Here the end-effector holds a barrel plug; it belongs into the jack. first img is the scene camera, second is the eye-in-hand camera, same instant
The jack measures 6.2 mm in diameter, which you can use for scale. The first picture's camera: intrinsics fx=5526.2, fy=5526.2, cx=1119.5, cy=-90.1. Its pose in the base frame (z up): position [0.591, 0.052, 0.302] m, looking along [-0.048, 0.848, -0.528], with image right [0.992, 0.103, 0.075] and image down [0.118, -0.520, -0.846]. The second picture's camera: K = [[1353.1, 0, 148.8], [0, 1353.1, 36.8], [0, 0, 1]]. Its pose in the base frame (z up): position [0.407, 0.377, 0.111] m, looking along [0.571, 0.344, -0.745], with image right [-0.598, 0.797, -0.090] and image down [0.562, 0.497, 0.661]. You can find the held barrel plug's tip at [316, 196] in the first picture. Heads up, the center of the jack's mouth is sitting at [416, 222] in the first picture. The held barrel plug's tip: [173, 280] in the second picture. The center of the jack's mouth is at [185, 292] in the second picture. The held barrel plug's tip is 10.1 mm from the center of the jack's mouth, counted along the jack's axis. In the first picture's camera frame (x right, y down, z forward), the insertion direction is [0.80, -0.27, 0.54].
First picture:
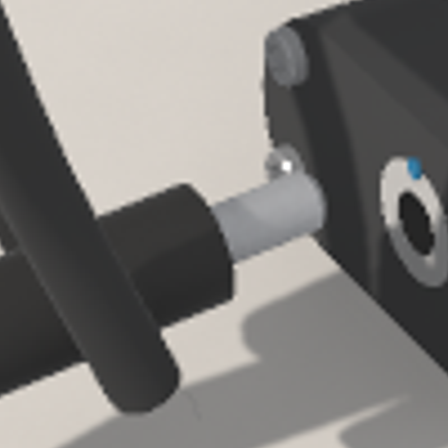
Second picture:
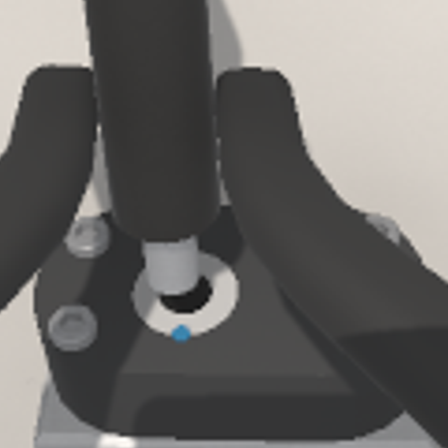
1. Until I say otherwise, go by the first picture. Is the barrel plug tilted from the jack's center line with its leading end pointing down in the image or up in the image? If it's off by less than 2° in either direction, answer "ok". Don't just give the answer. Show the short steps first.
Leading end at [316, 196]
20 mm back along its center line: [110, 281]
If it were straight, that would be at [111, 266]
The difference has a component of 13.6 px down in the image
At about 11.71 px/mm, that's 13.6 / 11.71 = 1.2 mm
Its back end leans asin(1.2 / 20) = 3° that way, so its leading end points up in the image
So: Up
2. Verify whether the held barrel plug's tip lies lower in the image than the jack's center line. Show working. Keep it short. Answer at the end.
Leading end at [316, 196], jack at [416, 222]
Gap along the axis ≈ 10.1 mm
Pushed straight in, it lands at [415, 162]
Its miss has a component of 56.7 px up in the image
Scale that way ≈ 11.3 px/mm
Offset = 56.7 / 11.3 = 5.0 mm
So: No
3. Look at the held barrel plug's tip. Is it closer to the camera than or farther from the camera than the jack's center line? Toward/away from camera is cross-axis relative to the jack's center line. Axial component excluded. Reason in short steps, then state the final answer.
The first picture: leading end at [316, 196], jack at [416, 222]
The second picture: leading end at [173, 280], jack at [185, 292]
Let g be the gap along the axis, d the offset away from the first picture's camera, and s the offset downward in the first picture
s ≈ -5.0 mm
In the first picture it looks 7.4 mm out along the axis: 0.91 g + 0.42 d = 7.4
In the second picture it looks -1.0 mm across the axis (right is positive): 0.88 d - 0.48 s = -1.0
Solving: g = 9.9 mm, d = -3.9 mm
So: Closer
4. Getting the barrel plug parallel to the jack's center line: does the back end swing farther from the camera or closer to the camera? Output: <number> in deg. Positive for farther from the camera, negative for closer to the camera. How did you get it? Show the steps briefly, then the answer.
Leading end at [316, 196]
20 mm back along its center line: [110, 281]
If it were straight, that would be at [111, 266]
The difference has a component of 6.2 px farther from the camera
At about 4.46 px/mm, that's 6.2 / 4.46 = 1.4 mm
Its back end leans asin(1.4 / 20) = 4° that way, so its leading end points closer to the camera
So: -4
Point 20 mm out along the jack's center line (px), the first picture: [217, 291]
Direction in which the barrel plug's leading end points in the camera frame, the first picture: [0.81, -0.34, 0.48]
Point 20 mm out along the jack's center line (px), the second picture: [168, 171]
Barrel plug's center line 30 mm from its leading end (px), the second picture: [150, 53]
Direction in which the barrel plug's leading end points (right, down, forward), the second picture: [0.08, 0.81, 0.59]
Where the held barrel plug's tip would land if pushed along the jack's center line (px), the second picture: [182, 338]
